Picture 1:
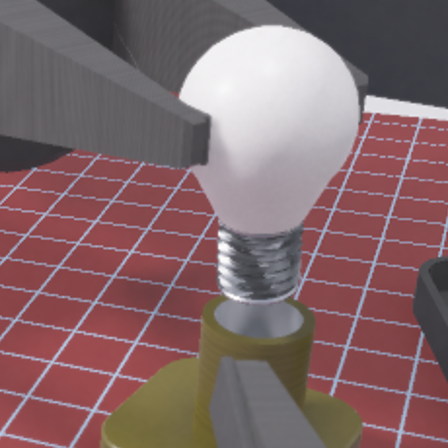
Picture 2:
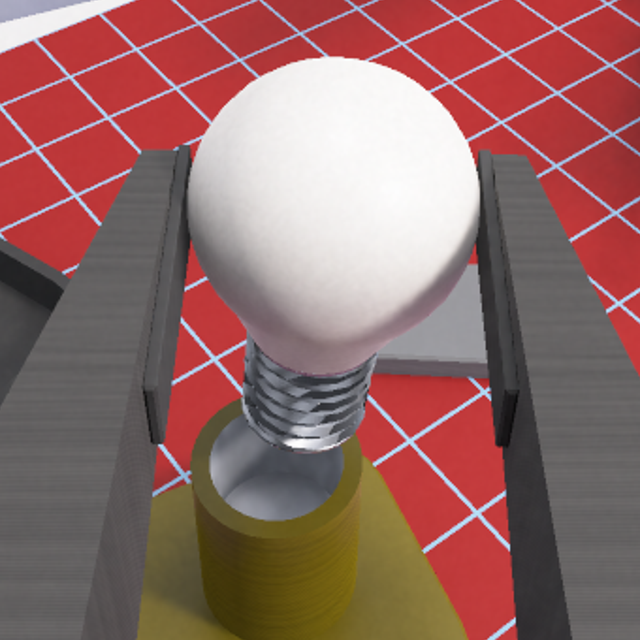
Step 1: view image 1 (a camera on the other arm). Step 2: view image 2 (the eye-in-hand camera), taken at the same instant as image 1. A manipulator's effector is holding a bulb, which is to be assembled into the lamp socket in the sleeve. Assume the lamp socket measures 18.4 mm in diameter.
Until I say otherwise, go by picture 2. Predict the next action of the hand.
Swing the bulb's top 5 degrees to the left, pivoting on its bottom. Move the bulb 3.6 mm to the left and 2.3 mm toward the viewer. Then guide it straight in.
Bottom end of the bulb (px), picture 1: (257, 285)
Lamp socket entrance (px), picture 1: (258, 316)
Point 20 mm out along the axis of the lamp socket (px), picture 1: (267, 231)
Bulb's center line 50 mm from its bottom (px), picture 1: (269, 53)
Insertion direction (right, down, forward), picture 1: [0.04, 0.85, 0.52]
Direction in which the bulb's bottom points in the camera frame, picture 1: [0.11, 0.81, 0.58]
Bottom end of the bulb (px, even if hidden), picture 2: (302, 404)
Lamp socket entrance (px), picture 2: (276, 460)
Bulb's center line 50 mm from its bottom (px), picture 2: (347, 117)
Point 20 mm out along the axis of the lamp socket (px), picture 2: (274, 371)
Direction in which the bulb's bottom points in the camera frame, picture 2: [-0.12, 0.75, 0.65]
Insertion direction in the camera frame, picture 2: [-0.03, 0.73, 0.68]
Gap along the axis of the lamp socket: 9.6 mm
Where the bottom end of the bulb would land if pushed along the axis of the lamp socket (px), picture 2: (302, 445)
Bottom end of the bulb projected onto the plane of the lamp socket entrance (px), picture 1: (253, 325)
